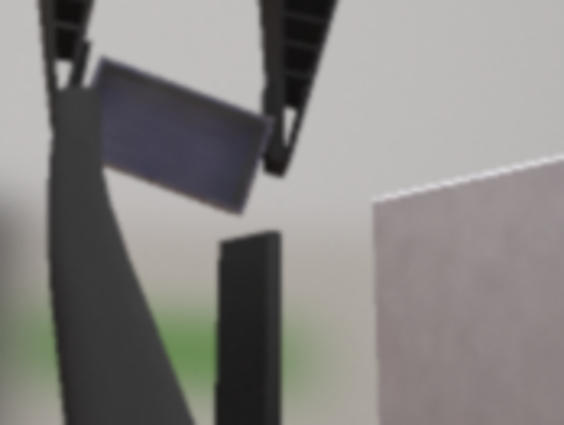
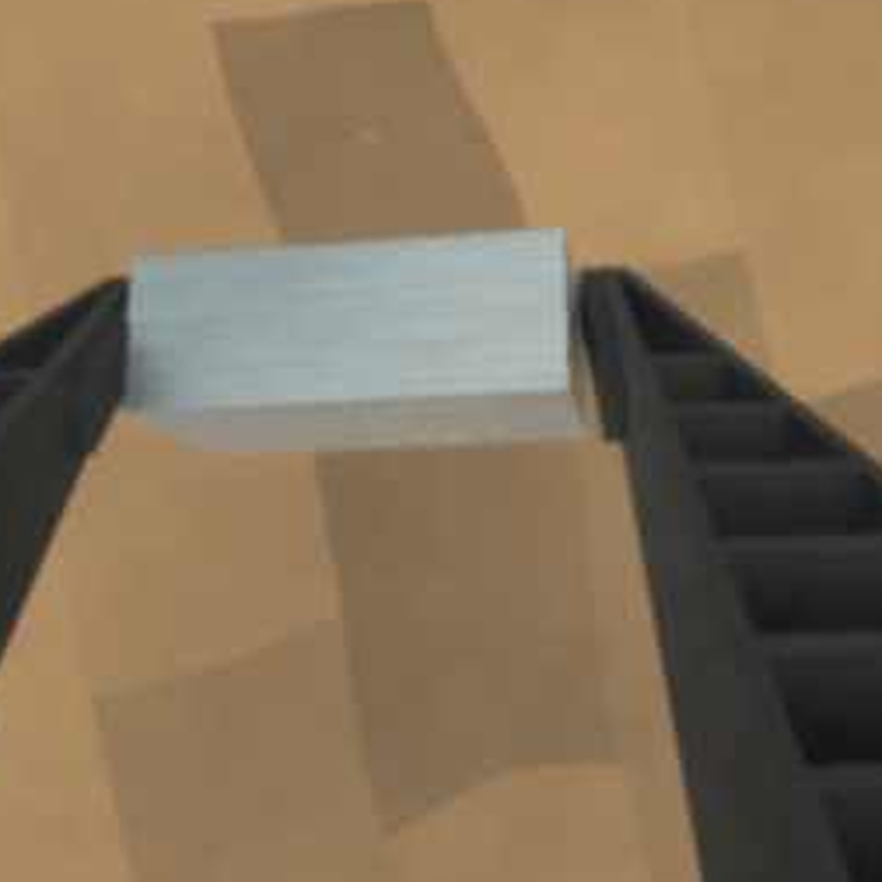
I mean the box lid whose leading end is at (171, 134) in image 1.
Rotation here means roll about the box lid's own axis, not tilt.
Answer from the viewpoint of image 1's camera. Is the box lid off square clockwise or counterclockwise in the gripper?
clockwise
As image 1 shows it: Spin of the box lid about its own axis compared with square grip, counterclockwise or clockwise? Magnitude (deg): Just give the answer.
clockwise, 9 deg
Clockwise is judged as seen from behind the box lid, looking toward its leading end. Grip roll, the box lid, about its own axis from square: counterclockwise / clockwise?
counterclockwise
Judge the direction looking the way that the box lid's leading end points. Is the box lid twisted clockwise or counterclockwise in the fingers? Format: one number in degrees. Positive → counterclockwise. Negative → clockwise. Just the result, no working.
9
